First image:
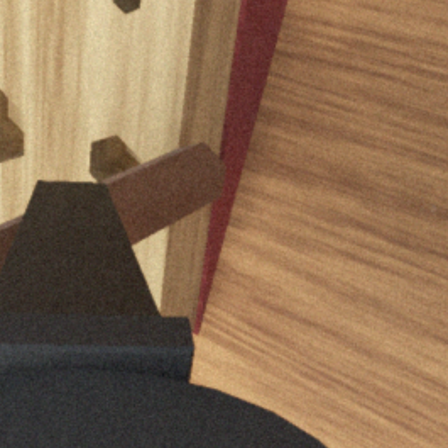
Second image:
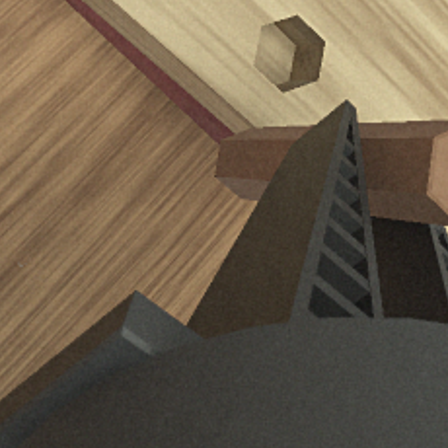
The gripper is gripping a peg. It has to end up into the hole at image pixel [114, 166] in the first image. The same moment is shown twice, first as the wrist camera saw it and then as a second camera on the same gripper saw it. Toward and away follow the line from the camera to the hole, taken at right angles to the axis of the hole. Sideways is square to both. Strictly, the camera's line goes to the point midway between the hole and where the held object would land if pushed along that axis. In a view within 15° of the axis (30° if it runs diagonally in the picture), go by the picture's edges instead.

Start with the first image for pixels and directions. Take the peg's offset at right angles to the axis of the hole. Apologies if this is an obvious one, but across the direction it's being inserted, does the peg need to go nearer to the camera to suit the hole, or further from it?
further

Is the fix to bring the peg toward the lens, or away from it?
Away from the lens, 28.7 mm.

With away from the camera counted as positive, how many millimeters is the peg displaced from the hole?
-28.7 mm

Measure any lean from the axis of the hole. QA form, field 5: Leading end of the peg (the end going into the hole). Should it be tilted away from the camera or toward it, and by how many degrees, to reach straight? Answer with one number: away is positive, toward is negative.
3°

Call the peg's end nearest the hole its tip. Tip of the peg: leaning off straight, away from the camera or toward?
Toward

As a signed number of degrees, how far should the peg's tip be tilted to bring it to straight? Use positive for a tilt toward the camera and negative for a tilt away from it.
-3°

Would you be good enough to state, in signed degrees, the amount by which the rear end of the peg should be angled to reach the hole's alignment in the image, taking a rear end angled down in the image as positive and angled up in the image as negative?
+7°

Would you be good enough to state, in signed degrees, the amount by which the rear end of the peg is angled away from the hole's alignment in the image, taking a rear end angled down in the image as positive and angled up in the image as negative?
-7°

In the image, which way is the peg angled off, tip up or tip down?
Tip down

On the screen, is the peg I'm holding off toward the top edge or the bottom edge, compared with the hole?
bottom

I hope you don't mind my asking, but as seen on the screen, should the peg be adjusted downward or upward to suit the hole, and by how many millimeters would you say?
Upward, 16.7 mm

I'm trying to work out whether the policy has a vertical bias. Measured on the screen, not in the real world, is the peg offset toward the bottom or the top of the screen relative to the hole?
Bottom
